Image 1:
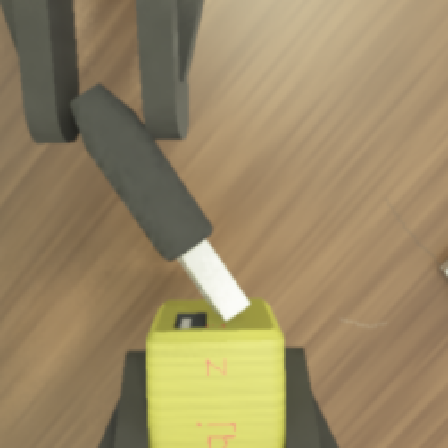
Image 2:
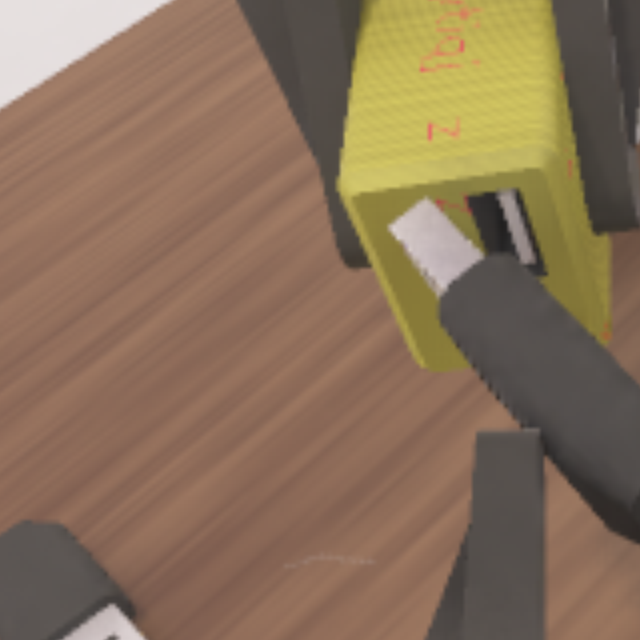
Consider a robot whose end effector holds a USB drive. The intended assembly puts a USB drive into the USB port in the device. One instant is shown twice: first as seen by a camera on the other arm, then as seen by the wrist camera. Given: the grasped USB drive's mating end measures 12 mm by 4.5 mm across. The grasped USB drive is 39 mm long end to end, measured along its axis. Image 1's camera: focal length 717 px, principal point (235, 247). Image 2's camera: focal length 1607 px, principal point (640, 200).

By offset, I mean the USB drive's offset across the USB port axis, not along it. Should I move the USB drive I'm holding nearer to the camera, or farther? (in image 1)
I should move it farther.
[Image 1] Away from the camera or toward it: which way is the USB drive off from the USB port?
toward
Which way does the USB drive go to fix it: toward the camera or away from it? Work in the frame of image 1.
Away from the camera, 2.0 mm.
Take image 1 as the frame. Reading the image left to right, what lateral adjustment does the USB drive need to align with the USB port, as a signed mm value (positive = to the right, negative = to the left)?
-6.3 mm
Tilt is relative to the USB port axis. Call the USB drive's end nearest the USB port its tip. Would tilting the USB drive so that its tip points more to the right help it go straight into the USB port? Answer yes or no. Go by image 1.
no
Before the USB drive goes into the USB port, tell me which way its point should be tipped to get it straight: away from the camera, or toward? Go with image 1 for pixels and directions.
Toward
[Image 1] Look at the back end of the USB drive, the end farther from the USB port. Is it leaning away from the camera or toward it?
Toward it
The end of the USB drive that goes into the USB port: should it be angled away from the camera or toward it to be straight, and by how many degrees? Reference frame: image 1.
Toward the camera, 4°
